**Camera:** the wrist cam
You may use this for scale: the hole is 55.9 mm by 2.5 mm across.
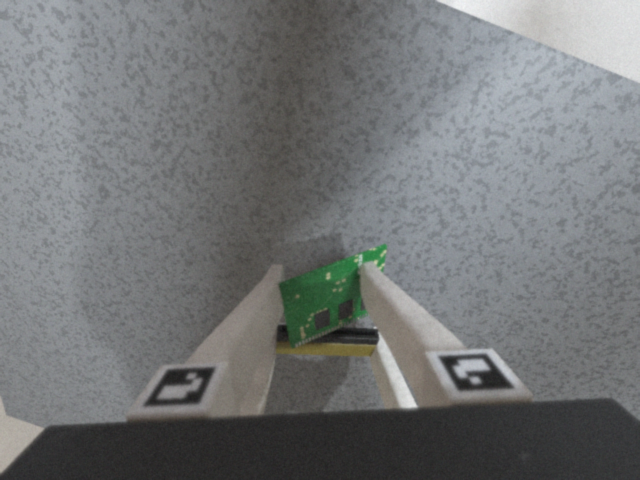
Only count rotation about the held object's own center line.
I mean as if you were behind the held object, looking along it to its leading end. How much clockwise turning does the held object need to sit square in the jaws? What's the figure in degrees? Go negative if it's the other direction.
23
